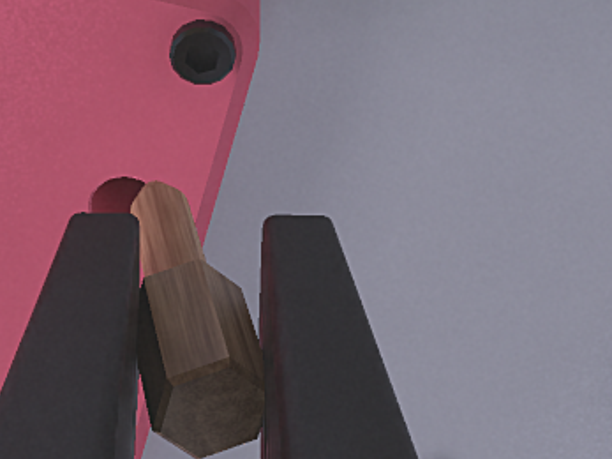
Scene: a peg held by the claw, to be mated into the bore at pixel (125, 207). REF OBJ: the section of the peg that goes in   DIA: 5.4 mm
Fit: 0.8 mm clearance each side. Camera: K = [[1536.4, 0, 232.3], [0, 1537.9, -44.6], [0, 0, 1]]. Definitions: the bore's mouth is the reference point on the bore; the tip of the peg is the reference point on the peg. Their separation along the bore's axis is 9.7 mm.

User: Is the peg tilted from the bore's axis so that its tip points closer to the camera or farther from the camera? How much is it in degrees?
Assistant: 2° farther
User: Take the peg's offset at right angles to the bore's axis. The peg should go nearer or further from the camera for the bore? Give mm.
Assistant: Further, 8.6 mm.
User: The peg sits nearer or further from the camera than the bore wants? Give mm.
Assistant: Nearer, 8.6 mm.
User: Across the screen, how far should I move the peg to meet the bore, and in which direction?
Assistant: 2.6 mm to the left
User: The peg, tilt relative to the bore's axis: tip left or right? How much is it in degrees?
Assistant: 12° left
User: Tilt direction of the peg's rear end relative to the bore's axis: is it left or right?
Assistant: right
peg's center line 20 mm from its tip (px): x=190, y=324
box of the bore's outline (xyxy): [91, 178, 159, 236]
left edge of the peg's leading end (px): x=141, y=191
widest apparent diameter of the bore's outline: 69 px
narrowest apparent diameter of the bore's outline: 58 px
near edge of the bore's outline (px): x=129, y=178
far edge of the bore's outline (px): x=121, y=236
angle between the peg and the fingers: 10°
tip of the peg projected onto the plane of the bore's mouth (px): x=160, y=137
